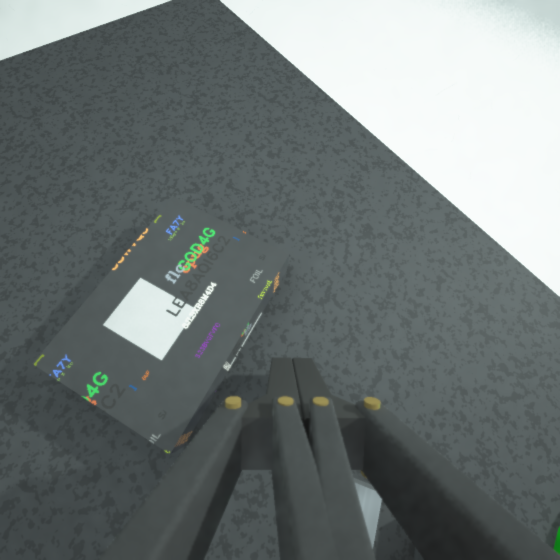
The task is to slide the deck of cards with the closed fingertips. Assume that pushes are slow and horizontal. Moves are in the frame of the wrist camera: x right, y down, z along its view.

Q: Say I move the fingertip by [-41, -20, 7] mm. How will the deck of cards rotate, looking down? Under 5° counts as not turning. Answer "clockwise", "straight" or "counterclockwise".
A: straight

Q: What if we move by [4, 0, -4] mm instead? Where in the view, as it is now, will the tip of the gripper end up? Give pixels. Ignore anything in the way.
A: [302, 378]
